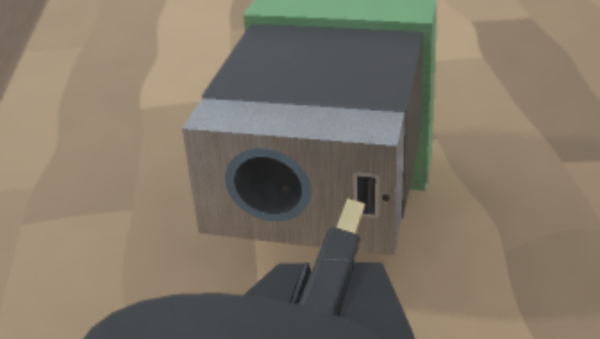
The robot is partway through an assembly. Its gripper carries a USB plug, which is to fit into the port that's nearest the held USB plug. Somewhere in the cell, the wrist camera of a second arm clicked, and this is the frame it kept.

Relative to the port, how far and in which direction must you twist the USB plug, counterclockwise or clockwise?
Twist it 12° counterclockwise.
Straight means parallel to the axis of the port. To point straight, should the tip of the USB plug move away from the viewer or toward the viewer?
away
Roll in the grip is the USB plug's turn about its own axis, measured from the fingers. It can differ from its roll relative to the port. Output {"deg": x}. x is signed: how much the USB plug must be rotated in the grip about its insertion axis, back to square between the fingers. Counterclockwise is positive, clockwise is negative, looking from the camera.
{"deg": 21}
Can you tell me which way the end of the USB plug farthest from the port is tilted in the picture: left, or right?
Left
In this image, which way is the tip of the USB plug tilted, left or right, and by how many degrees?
Right, 2 degrees
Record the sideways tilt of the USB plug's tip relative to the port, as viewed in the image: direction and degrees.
Right, 2°
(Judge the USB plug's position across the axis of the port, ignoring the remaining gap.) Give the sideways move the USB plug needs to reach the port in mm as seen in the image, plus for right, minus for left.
+2.0 mm
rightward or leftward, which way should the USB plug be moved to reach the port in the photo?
rightward
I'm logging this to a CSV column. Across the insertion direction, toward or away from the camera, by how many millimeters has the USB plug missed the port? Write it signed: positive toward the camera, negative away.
6.2
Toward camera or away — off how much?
6.2 mm toward the camera.
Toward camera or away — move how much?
6.2 mm away from the camera.
